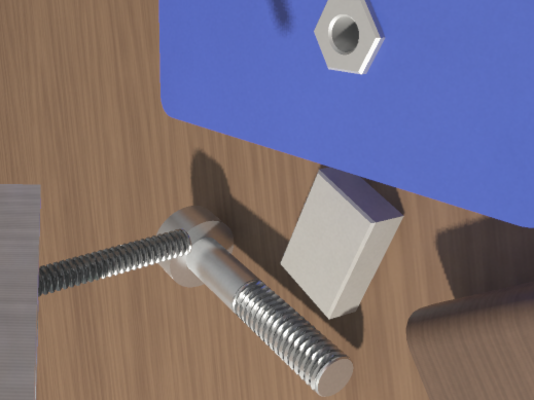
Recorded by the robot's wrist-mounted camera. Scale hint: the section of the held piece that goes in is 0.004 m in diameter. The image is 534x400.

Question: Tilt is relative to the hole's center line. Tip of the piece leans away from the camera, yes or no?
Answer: No
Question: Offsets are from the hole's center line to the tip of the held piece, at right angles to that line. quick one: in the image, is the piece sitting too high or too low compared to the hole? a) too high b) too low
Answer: b
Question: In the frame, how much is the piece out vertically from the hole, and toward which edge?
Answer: 26 mm, toward the bottom edge
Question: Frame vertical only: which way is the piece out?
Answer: Toward the bottom
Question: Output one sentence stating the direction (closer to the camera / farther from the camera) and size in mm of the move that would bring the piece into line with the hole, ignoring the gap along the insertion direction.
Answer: Move it 10 mm closer to the camera.
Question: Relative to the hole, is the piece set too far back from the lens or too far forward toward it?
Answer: Too far back from the lens, 10 mm.
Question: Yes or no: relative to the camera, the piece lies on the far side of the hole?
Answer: Yes
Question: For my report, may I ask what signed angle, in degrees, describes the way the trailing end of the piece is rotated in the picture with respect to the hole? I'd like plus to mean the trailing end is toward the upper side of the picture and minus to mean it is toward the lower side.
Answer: -2.7°
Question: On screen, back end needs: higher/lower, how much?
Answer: Higher, 2.7°
